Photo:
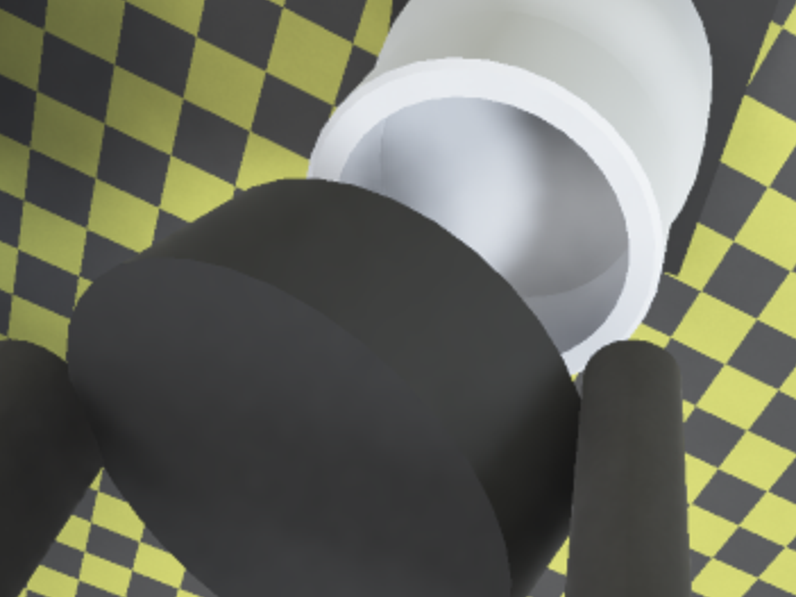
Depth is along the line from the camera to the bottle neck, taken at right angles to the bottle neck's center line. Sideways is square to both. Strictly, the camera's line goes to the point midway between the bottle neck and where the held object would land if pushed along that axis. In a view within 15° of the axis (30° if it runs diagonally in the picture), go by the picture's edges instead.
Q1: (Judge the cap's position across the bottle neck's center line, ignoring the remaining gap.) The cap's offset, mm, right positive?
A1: -2 mm

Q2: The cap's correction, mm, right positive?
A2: 2 mm

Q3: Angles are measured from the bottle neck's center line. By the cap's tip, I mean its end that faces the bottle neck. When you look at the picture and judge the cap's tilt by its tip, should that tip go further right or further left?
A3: The tip should go further left.

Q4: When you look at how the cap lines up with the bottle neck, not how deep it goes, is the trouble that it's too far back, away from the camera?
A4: Yes
